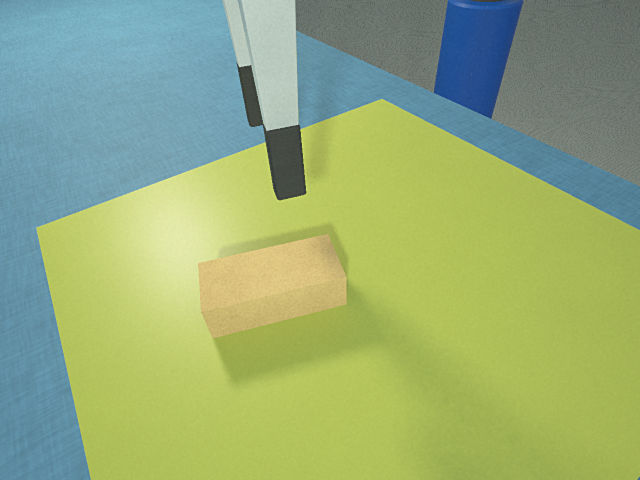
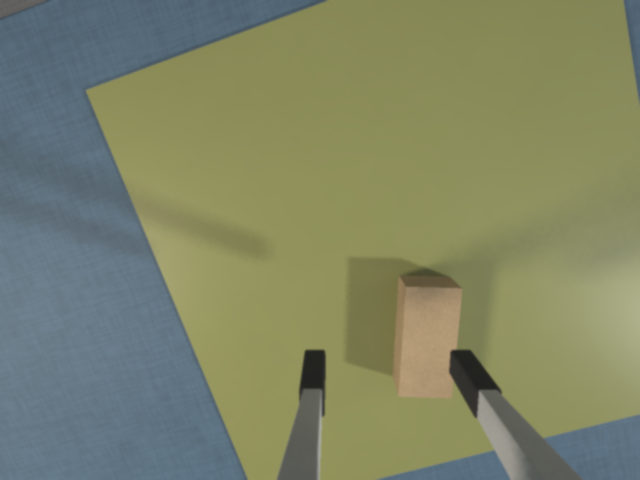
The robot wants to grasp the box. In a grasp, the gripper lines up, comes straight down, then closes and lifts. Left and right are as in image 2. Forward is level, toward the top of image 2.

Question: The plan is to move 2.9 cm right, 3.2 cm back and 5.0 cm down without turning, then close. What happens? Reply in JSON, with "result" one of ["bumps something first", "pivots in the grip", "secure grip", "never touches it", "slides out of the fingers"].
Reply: {"result": "secure grip"}

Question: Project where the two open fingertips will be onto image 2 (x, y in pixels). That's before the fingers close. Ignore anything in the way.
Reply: [377, 369] and [469, 369]

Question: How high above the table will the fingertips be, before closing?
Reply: 1.3 cm

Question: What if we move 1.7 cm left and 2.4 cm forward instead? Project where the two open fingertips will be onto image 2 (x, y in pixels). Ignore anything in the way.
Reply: [283, 307] and [410, 307]

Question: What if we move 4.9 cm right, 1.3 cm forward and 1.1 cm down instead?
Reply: [436, 324] and [555, 324]
